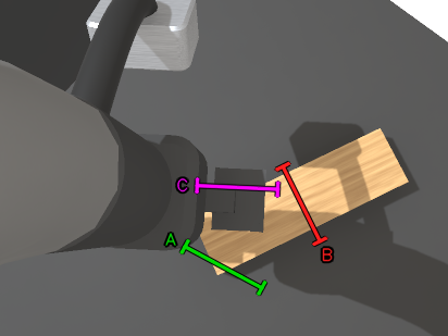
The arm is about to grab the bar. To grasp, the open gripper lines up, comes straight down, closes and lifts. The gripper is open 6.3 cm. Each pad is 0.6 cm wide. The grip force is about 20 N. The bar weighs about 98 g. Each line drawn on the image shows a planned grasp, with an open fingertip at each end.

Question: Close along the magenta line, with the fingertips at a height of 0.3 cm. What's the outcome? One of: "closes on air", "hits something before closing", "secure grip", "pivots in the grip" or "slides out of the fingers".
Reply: hits something before closing
